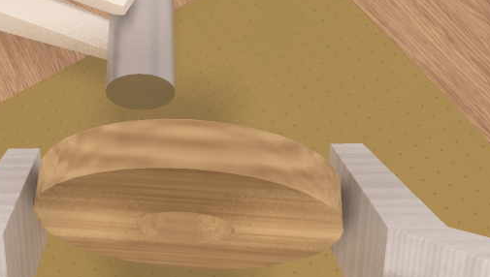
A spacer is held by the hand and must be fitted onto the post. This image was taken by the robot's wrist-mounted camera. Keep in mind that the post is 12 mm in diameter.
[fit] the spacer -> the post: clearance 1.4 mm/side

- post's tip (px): (140,92)
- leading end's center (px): (187,185)
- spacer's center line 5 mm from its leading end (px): (185,216)
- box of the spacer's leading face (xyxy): [40, 117, 339, 232]
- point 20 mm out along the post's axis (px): (138,201)
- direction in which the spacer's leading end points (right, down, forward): [0.08, -0.88, 0.46]
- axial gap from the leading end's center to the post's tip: 18.3 mm
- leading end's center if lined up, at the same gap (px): (138,191)
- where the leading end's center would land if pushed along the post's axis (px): (185,85)
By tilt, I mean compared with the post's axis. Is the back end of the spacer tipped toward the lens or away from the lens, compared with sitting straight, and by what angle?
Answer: Away from the lens, 2°
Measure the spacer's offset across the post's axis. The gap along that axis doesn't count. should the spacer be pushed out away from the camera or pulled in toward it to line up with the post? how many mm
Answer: pushed out away from the camera, 2.1 mm
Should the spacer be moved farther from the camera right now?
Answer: Yes
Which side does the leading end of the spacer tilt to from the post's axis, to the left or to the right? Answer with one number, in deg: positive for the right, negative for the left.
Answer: 4
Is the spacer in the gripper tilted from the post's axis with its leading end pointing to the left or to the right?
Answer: right
